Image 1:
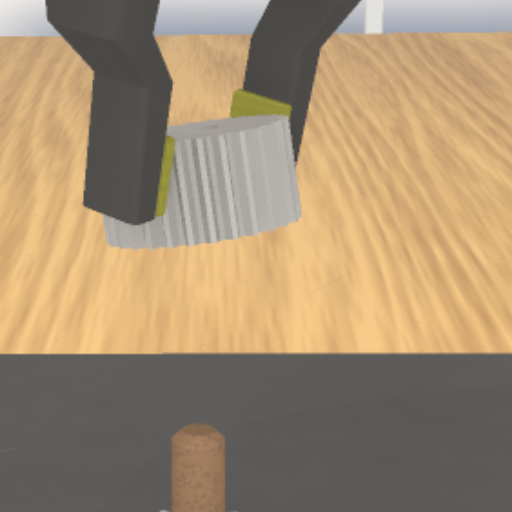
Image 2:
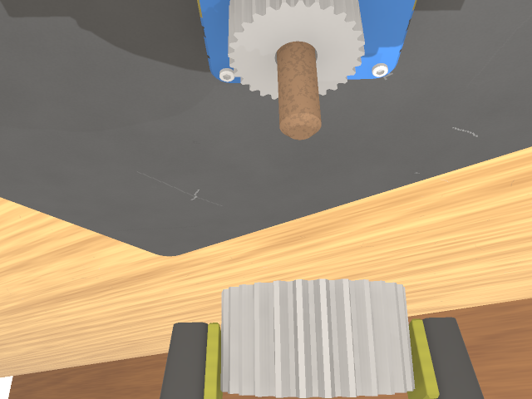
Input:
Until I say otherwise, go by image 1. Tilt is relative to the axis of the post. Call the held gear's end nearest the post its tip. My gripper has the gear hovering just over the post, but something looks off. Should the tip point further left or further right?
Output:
Further left.

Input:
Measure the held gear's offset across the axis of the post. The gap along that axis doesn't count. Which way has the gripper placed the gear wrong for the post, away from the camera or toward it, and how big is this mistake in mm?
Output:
Toward the camera, 0.8 mm.

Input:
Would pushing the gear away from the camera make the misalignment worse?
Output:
No

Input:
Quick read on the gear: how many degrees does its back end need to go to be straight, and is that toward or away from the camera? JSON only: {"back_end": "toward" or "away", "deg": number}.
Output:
{"back_end": "toward", "deg": 6}

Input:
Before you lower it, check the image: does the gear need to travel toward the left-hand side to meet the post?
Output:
Yes
